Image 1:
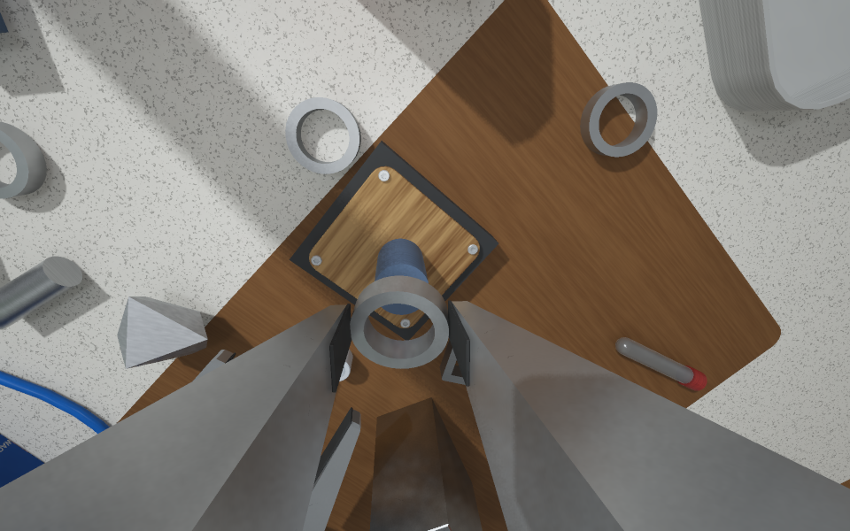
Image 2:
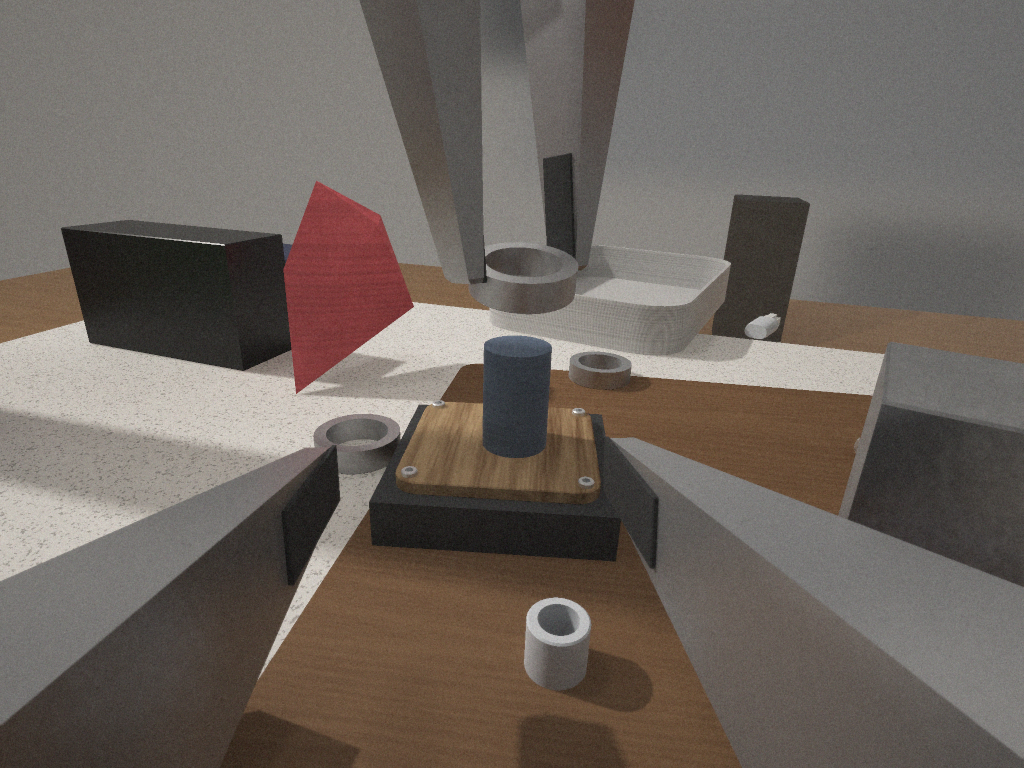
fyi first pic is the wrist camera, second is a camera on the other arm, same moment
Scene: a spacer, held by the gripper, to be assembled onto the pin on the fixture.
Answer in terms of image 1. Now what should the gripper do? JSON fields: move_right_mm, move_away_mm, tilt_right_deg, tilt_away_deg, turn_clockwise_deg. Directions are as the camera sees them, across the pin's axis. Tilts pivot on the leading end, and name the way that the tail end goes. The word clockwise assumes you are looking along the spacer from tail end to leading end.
{"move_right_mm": 0.4, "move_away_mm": -1.5, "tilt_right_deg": 6, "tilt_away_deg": -10, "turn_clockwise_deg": 0}
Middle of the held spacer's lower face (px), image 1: (401, 314)
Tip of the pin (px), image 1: (401, 290)
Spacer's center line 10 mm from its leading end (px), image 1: (399, 331)
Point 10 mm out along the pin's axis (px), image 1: (401, 299)
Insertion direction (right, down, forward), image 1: [-0.07, -0.35, 0.94]
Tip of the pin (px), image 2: (517, 345)
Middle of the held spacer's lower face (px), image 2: (521, 290)
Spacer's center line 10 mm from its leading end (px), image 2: (523, 263)
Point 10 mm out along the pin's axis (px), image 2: (518, 319)
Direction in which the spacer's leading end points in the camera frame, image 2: [-0.06, 0.83, 0.55]
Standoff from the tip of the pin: 21.1 mm
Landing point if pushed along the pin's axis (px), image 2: (519, 347)
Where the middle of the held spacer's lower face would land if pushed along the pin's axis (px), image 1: (400, 293)
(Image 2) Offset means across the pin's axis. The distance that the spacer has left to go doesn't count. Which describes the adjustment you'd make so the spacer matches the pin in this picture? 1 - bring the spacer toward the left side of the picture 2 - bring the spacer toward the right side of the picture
1
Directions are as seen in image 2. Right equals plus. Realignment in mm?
-0.6 mm
